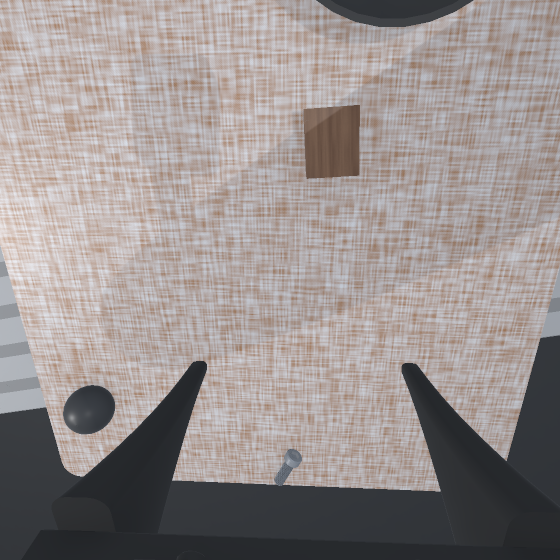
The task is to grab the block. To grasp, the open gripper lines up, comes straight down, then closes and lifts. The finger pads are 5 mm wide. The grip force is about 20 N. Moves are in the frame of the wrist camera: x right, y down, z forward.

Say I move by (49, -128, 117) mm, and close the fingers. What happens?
A finger hits the block on the way in.

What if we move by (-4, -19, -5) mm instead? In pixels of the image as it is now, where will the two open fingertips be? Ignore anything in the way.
(192, 309) and (394, 310)

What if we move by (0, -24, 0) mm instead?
(206, 291) and (401, 291)

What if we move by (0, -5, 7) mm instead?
(210, 347) and (395, 349)

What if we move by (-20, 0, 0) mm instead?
(147, 366) and (339, 368)
